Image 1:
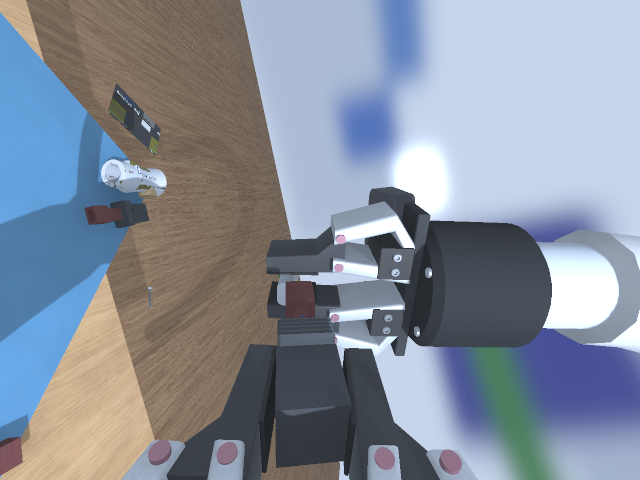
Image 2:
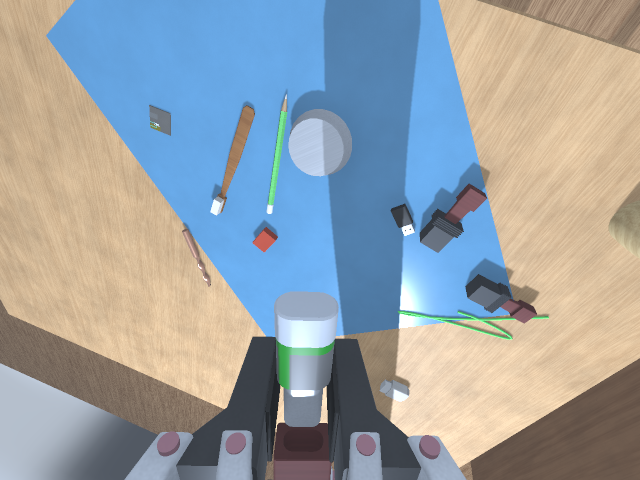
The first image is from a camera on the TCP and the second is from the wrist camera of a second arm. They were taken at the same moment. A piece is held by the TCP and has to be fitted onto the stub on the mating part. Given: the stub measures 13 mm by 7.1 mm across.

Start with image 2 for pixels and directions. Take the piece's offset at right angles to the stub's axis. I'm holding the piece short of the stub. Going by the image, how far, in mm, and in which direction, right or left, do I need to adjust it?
0.7 mm, left

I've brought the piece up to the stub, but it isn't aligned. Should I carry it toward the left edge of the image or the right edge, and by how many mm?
The left edge, 0.7 mm

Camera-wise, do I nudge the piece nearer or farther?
farther

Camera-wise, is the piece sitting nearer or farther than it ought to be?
nearer

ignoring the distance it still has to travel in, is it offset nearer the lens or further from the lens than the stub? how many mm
nearer the lens, 7.2 mm

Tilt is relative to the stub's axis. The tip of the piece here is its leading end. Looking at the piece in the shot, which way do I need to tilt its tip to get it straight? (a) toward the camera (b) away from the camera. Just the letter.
a
